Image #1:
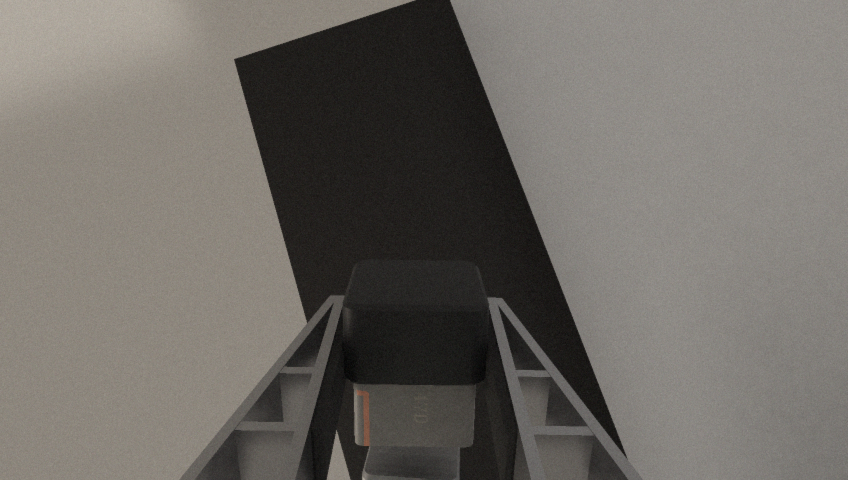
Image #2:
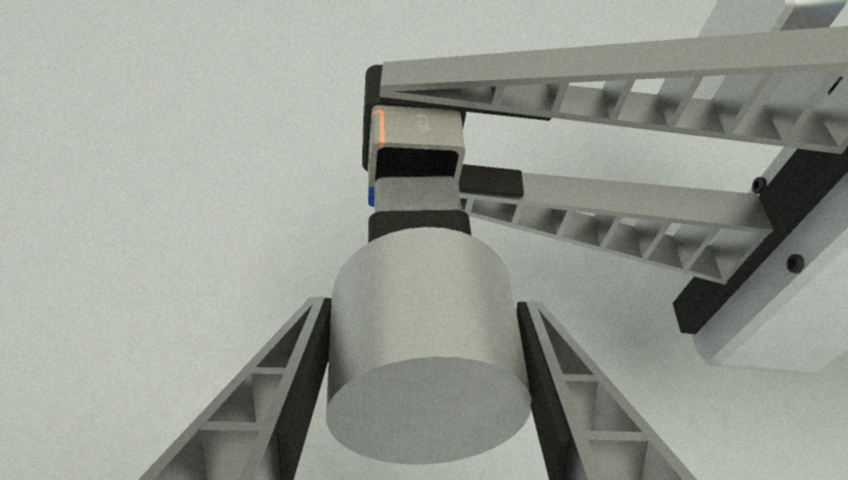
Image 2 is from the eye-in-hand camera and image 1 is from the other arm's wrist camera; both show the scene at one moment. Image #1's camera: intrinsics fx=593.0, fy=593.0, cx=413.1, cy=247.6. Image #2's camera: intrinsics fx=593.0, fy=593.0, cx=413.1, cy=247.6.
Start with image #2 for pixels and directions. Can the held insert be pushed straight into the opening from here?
Not yet. Roll the held insert 5° clockwise, as seen from its back end. Then push it straight in.

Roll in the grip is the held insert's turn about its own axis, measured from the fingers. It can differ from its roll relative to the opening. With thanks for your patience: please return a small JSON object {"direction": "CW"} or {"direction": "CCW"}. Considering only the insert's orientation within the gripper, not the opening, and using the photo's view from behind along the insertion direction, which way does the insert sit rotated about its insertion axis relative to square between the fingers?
{"direction": "CW"}

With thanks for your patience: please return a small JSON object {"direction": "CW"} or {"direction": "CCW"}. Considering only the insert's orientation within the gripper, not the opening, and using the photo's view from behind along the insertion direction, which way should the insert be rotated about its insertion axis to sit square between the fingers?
{"direction": "CCW"}
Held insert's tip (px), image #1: (414, 448)
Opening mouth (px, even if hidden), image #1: (414, 412)
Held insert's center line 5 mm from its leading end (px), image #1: (413, 470)
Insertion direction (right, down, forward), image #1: [0.01, -0.95, -0.30]
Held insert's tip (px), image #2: (415, 204)
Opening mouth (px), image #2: (414, 178)
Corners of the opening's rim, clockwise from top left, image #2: (377, 146), (460, 150), (447, 206), (372, 203)
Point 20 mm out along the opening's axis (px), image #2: (419, 247)
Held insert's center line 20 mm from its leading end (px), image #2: (420, 279)
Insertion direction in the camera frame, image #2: [-0.04, -0.78, 0.62]
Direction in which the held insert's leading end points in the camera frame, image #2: [-0.04, -0.78, 0.62]
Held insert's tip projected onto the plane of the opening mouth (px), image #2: (413, 178)
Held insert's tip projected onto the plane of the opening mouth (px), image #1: (414, 412)
